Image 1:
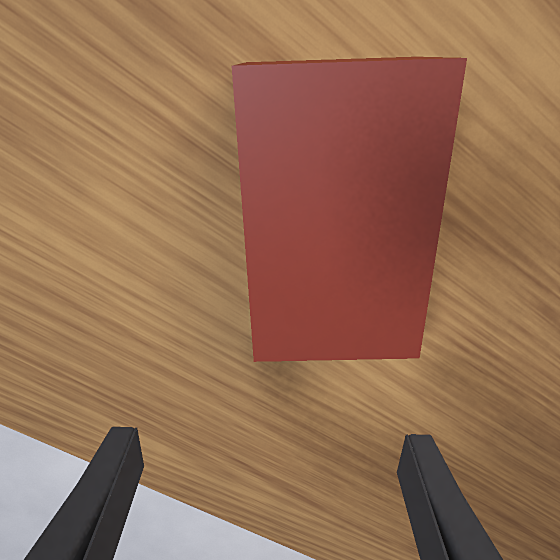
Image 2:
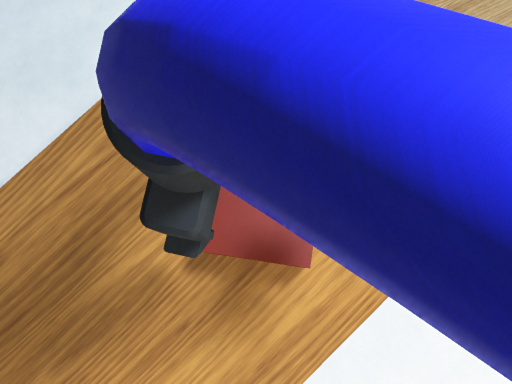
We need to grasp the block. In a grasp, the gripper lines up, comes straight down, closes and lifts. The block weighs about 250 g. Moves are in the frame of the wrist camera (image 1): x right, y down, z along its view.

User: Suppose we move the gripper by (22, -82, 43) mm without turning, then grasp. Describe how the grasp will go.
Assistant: It's held firmly, and lifts cleanly.

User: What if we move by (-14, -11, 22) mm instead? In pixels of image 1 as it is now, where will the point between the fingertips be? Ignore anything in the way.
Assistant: (228, 388)

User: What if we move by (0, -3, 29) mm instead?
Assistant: (273, 405)

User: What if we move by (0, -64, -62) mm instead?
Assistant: (260, 131)

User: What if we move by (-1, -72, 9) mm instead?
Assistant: (268, 192)

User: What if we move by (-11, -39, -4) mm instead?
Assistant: (229, 305)

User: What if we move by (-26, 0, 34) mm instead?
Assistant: (199, 411)

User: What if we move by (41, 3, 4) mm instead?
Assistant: (418, 455)

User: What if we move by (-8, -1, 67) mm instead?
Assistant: (255, 385)
